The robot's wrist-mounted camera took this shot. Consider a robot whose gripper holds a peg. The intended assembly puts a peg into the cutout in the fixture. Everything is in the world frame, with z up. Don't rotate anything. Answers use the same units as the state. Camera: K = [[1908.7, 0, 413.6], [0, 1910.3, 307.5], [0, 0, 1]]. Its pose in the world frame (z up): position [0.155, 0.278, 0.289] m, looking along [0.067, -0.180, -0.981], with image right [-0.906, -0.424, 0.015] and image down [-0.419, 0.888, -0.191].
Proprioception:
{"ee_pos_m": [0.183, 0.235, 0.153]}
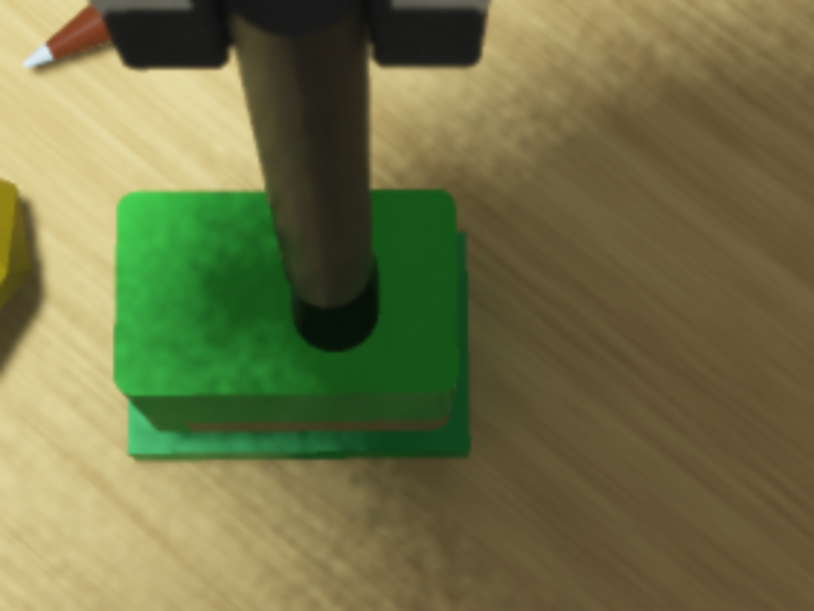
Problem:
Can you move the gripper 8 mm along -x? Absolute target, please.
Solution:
[0.175, 0.235, 0.153]

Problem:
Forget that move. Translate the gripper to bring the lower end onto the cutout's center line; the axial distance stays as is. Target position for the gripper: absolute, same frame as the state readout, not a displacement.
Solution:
[0.183, 0.235, 0.153]
